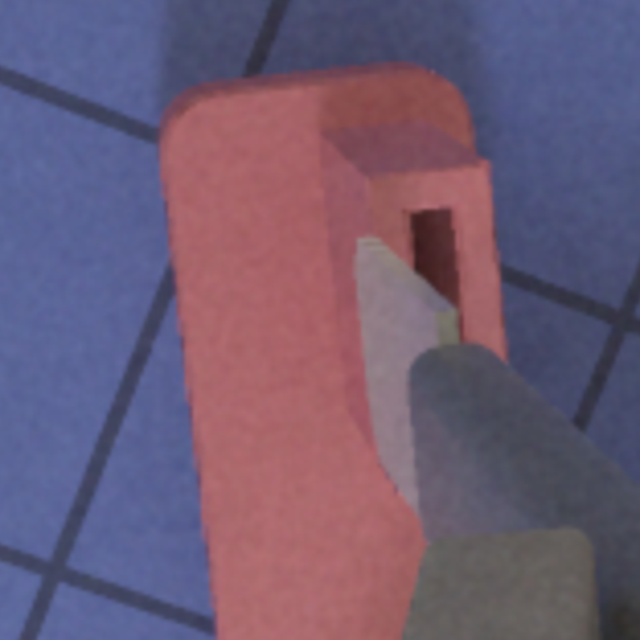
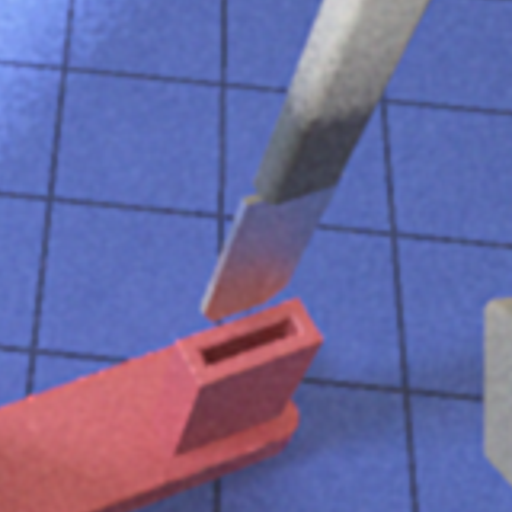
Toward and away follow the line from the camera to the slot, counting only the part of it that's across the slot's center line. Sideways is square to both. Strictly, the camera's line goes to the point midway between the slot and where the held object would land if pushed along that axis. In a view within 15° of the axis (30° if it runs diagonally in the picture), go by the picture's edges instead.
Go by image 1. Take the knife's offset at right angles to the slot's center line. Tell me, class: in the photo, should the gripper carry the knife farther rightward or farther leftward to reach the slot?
It should carry it farther rightward.
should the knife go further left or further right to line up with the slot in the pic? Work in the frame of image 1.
further right
